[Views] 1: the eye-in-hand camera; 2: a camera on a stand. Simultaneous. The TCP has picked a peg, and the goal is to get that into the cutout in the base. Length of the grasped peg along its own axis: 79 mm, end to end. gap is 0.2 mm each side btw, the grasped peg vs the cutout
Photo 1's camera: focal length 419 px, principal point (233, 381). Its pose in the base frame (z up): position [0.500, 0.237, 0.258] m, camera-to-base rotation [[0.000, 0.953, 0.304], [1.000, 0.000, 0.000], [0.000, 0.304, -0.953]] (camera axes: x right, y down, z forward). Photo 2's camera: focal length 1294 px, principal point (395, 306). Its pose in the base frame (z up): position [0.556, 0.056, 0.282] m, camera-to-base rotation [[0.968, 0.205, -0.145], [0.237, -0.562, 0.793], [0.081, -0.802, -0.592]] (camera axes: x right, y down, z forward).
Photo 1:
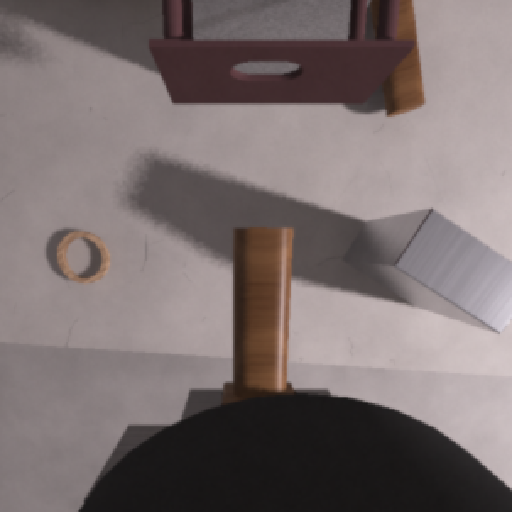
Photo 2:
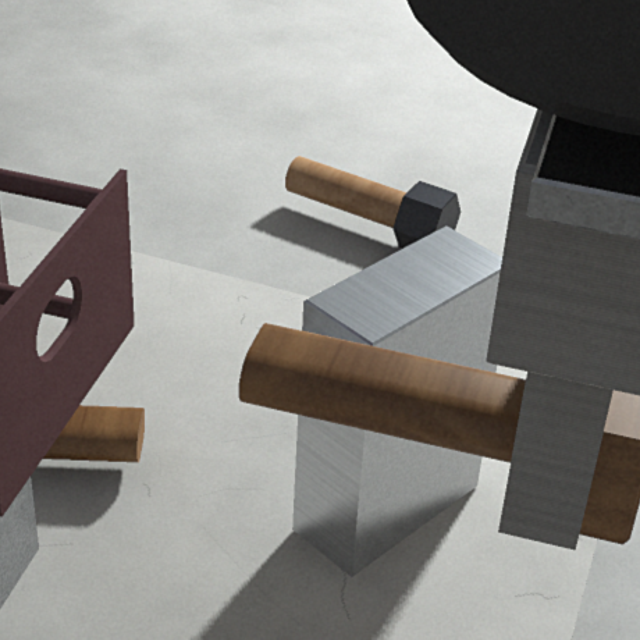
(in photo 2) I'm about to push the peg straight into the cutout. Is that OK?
Yes. It's lined up and straight, so push it straight in.
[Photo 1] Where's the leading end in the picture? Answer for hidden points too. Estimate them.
(263, 228)
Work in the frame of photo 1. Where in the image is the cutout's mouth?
(266, 72)
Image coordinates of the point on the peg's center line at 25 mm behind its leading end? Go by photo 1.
(261, 308)
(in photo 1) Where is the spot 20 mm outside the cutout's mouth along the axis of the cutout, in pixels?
(264, 151)
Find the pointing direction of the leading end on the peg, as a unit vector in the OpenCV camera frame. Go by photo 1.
[0.00, -0.95, -0.30]
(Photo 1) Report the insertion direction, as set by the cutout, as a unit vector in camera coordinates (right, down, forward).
[0.00, -0.95, -0.30]
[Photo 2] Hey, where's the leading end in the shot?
(254, 362)
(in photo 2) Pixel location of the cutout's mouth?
(60, 318)
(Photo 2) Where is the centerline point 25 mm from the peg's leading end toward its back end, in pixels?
(375, 389)
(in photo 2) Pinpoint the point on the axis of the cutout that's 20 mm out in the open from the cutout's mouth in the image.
(152, 339)
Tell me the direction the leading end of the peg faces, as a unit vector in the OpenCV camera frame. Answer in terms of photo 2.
[-0.97, -0.21, 0.15]
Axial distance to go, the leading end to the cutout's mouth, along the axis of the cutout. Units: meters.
0.041 m
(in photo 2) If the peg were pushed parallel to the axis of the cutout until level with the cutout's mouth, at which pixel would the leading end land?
(60, 319)
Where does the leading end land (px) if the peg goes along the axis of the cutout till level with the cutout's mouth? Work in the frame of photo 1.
(266, 72)
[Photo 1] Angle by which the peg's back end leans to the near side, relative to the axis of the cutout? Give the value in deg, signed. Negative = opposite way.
0
